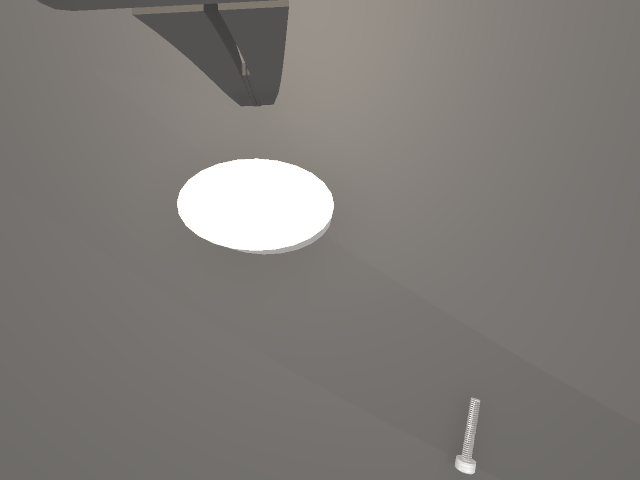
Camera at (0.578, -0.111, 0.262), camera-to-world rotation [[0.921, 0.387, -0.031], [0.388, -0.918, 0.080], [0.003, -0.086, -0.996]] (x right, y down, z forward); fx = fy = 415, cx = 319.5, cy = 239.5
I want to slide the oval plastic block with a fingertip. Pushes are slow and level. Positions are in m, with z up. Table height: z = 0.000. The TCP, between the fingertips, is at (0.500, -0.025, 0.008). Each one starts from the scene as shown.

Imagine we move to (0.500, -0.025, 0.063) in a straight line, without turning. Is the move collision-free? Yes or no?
Yes

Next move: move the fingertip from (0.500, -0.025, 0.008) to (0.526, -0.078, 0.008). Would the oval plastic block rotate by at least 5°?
No.

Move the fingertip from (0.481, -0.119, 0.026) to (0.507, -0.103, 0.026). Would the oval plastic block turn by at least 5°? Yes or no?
No

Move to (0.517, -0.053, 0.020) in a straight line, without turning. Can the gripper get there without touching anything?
Yes

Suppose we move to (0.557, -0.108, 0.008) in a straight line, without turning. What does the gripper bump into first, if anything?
The oval plastic block

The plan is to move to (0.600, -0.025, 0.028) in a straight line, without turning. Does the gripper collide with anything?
No.
